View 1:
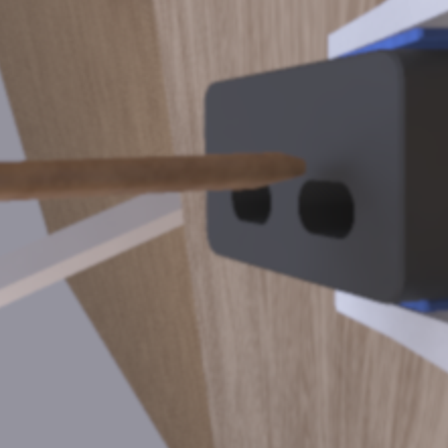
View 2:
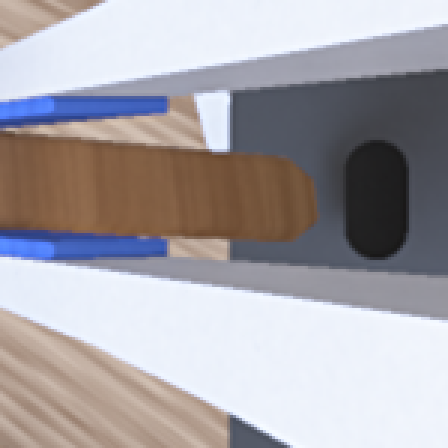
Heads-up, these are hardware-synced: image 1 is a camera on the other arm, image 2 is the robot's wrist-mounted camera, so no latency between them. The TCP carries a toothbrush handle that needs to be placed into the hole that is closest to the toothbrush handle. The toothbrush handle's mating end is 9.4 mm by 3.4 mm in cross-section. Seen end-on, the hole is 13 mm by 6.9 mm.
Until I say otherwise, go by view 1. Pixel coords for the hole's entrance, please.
(324, 208)
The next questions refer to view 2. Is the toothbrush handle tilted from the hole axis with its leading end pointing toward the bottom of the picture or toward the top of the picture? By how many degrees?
3° down
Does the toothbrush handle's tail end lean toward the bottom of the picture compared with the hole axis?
no
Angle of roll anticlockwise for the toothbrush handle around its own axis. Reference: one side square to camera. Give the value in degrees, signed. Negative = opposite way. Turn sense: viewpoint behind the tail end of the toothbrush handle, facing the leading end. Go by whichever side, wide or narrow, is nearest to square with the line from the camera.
13
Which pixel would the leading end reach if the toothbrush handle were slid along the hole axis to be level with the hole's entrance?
(331, 200)
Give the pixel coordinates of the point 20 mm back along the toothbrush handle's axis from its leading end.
(182, 192)
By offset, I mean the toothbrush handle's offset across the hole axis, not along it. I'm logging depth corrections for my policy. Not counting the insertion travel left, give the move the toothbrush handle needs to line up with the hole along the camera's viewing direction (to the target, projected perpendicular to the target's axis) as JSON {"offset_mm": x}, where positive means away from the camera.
{"offset_mm": -4.9}
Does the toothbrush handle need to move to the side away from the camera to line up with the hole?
No
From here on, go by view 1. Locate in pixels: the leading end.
(293, 169)
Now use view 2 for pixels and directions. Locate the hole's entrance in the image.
(375, 200)
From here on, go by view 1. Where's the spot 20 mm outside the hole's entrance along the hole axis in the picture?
(171, 217)
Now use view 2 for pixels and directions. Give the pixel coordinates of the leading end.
(306, 200)
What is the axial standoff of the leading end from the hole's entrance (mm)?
4.3
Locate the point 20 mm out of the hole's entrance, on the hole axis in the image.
(253, 203)
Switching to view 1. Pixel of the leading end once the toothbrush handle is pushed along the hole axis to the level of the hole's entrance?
(324, 168)
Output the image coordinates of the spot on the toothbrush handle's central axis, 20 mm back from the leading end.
(139, 176)
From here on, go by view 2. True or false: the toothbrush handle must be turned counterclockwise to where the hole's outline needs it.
False
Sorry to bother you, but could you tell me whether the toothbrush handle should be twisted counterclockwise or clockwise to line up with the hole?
Clockwise
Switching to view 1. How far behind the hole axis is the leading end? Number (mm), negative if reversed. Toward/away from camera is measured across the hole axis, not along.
-0.3
